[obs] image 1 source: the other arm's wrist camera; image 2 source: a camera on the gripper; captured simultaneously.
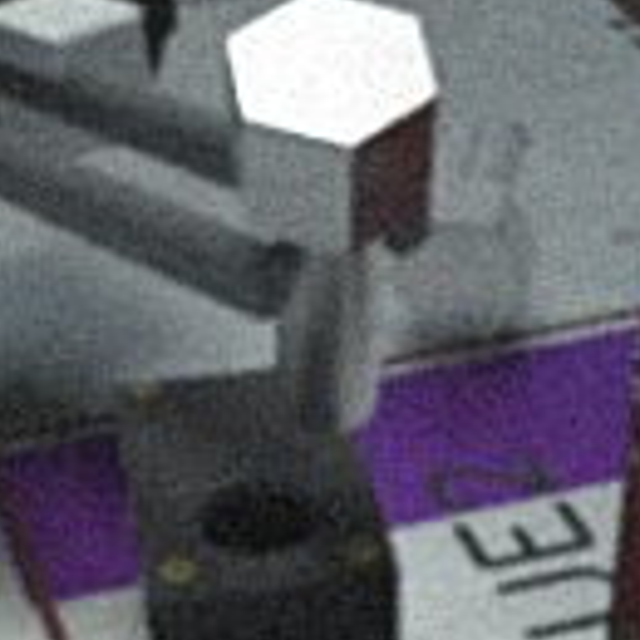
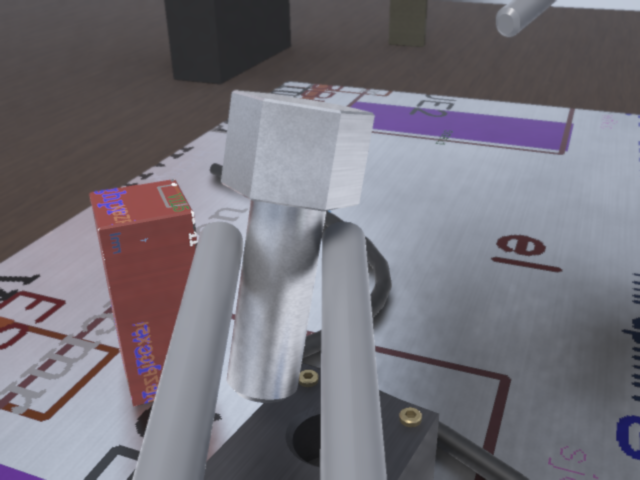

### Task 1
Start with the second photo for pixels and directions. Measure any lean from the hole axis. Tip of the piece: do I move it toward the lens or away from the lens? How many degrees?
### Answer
Away from the lens, 14°
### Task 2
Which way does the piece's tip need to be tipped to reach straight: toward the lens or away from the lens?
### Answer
Away from the lens, by 14°.
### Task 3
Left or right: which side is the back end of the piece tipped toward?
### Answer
Right
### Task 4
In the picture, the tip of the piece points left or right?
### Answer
left
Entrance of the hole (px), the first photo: (258, 517)
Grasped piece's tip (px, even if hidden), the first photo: (326, 403)
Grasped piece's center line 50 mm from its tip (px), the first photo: (330, 164)
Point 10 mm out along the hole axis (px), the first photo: (255, 466)
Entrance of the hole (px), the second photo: (329, 434)
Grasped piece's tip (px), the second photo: (261, 389)
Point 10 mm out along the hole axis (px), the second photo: (329, 402)
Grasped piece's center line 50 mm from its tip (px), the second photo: (292, 179)
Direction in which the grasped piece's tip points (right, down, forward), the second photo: [-0.16, 0.96, 0.24]
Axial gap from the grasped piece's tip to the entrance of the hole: 14.9 mm
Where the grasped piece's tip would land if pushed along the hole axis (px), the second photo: (264, 437)
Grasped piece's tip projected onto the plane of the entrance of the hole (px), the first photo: (328, 479)
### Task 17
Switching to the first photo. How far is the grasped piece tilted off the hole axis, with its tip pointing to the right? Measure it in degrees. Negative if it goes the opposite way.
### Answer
-1
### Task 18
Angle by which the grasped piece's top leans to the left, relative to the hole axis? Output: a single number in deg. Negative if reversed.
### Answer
-1
